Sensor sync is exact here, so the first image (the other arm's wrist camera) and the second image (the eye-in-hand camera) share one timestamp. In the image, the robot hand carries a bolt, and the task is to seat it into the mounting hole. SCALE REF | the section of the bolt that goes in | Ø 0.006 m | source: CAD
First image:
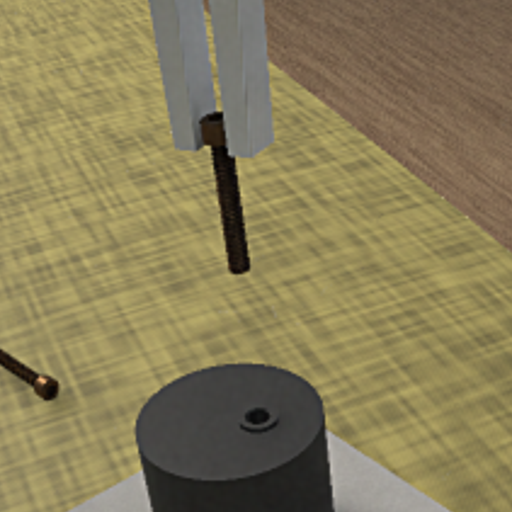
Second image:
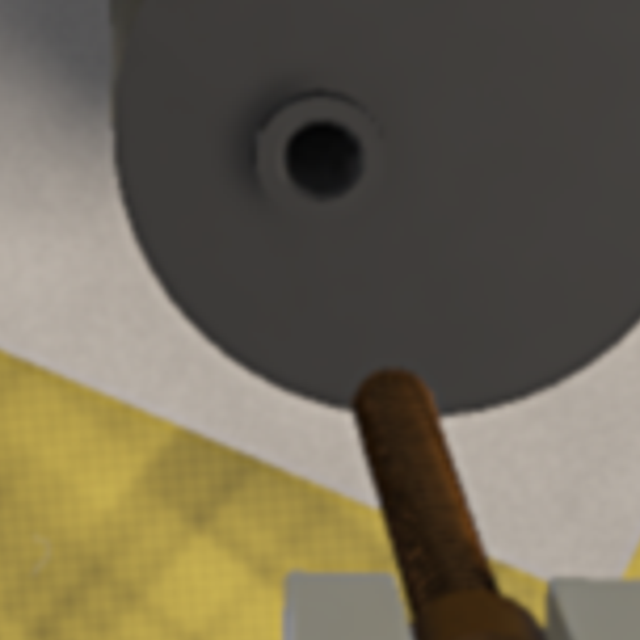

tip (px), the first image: (239, 269)
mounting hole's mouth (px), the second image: (321, 159)
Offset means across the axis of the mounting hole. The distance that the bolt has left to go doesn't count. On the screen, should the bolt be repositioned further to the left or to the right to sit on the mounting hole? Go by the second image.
It should be repositioned further to the left.
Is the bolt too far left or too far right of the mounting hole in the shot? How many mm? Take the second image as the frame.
Right, 0.9 mm
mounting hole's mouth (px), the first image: (258, 415)
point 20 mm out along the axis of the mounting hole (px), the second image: (340, 241)
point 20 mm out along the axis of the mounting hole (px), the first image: (250, 356)
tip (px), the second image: (391, 403)
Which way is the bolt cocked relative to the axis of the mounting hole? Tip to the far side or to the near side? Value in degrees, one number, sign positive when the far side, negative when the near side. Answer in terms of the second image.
-1
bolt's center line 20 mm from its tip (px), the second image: (432, 531)
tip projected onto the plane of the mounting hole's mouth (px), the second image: (340, 192)
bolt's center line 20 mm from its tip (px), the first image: (229, 200)
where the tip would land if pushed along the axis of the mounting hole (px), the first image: (258, 408)
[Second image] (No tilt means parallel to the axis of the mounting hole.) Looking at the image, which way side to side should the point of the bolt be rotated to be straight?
Right
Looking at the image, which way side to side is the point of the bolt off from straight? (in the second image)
Left
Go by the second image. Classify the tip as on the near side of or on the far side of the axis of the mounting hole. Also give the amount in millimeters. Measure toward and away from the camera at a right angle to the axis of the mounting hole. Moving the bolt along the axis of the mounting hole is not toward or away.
3.4 mm to the far side
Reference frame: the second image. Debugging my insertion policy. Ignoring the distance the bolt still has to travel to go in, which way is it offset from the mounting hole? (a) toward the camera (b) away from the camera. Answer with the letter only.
b
